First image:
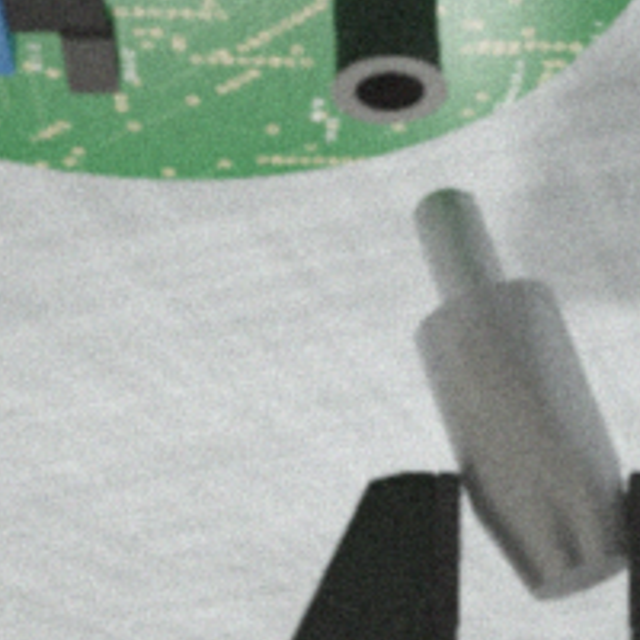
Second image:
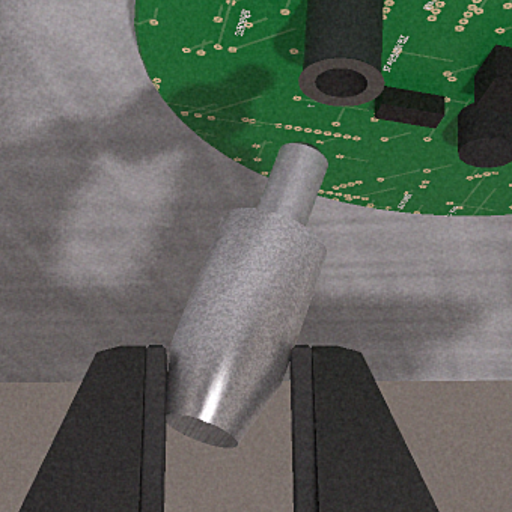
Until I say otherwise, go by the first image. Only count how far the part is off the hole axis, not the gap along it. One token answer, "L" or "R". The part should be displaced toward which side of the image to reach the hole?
L
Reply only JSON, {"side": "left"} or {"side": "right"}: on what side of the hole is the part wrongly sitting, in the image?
{"side": "right"}
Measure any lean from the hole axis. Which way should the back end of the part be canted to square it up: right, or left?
It should be canted left.
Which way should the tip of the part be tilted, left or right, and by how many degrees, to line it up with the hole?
Right, 15 degrees
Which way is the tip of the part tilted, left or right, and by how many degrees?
Left, 15 degrees
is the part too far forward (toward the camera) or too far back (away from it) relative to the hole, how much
too far back, 1.1 mm
